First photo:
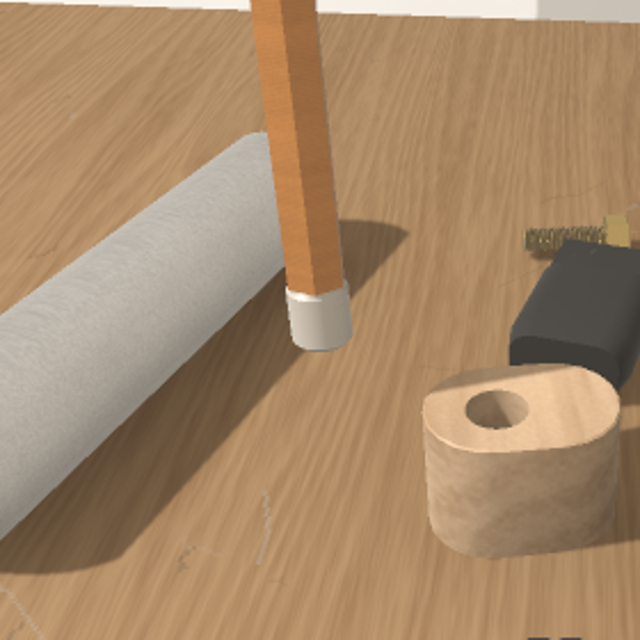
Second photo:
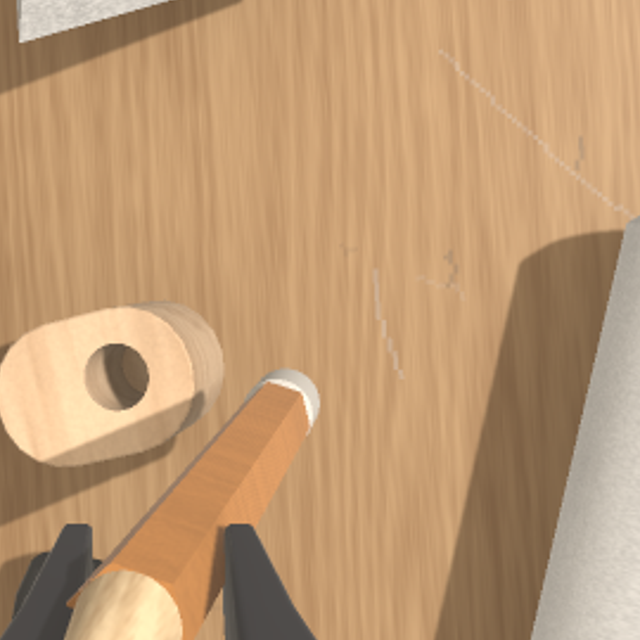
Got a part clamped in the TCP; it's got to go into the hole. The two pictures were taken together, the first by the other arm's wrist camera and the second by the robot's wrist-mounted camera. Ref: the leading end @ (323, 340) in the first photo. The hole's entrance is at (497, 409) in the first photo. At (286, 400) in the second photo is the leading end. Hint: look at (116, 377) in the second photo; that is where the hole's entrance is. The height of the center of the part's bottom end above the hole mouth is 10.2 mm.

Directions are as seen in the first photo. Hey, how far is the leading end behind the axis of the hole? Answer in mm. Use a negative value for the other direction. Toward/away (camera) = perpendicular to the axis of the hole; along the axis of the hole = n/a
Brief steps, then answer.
The first photo: leading end at (323, 340), hole at (497, 409)
The second photo: leading end at (286, 400), hole at (116, 377)
Let g be the gap along the axis, d the offset away from the first photo's camera, and s the offset to the right in the first photo
s ≈ -27.3 mm
In the first photo it looks 11.7 mm out along the axis: 0.79 g + 0.61 d + 0.06 s = 11.7
In the second photo it looks 11.5 mm across the axis (down is positive): 0.99 d - 0.12 s = 11.5
Solving: g = 10.5 mm, d = 8.3 mm
Answer: +8.3
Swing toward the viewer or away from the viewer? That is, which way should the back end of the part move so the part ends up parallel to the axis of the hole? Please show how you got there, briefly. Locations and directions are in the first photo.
Leading end at (323, 340)
50 mm back along its center line: (286, 27)
If it were straight, that would be at (284, 34)
The difference has a component of 8.4 px away from the viewer
At about 2.46 px/mm, that's 8.4 / 2.46 = 3.4 mm
Its back end leans asin(3.4 / 50) = 4° that way, so its leading end points toward the viewer
Answer: Toward
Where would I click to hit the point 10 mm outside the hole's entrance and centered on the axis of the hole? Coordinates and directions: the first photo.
(496, 359)
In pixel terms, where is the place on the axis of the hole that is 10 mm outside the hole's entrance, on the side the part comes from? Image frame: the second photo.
(97, 384)
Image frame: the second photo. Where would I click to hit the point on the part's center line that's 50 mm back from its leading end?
(221, 493)
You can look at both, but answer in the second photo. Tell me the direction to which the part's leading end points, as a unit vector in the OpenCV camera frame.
[0.22, -0.07, 0.97]
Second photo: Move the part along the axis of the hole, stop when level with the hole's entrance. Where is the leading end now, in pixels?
(296, 392)
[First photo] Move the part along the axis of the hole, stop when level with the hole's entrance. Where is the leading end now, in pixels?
(329, 391)
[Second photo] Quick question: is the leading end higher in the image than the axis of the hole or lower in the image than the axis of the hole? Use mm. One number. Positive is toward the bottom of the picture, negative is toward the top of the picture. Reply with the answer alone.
+1.6
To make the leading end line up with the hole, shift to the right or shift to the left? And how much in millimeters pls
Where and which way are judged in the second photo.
Left, 28.6 mm
